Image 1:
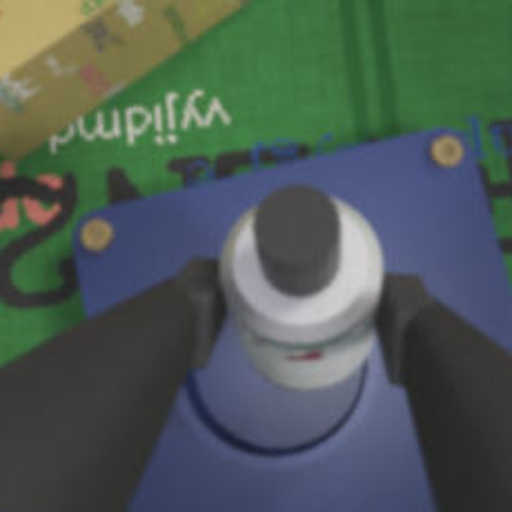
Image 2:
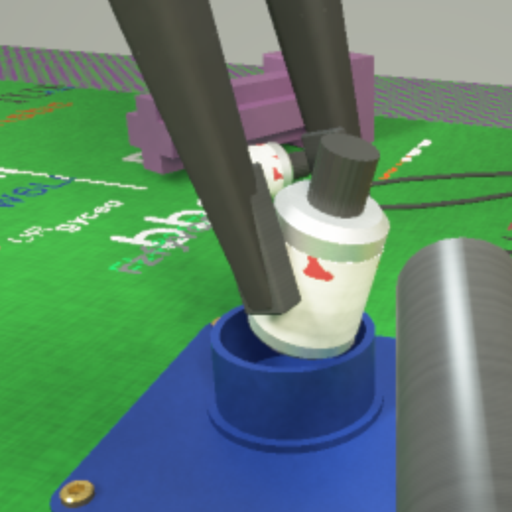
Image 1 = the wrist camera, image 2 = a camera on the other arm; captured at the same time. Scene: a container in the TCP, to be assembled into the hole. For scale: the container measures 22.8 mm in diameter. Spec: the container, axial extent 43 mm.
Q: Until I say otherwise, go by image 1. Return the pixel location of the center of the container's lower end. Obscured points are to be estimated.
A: [307, 328]
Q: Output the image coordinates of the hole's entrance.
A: [273, 361]
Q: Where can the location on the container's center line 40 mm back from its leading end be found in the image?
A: [297, 233]
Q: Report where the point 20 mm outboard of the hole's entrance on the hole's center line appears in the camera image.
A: [265, 363]
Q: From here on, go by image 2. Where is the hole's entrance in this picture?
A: [293, 329]
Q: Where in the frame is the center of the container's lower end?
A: [300, 331]
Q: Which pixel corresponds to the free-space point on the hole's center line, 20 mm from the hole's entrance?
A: [290, 246]
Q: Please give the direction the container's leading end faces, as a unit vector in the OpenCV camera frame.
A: [-0.27, 0.82, 0.50]
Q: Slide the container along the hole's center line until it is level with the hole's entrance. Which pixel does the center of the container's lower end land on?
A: [301, 347]
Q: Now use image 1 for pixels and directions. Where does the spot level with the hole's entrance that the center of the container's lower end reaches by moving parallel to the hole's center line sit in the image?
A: [308, 329]
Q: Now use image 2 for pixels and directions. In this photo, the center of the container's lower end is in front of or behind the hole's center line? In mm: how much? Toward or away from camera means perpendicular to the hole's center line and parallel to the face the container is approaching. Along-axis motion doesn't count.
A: in front, 8 mm
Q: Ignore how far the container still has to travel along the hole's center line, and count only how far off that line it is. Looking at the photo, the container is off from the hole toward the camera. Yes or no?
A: Yes
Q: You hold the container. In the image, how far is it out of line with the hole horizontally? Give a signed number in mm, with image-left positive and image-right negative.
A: -1 mm
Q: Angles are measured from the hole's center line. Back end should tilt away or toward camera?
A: away
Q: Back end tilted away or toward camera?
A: toward
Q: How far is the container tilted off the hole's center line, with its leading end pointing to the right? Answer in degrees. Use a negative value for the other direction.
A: -14
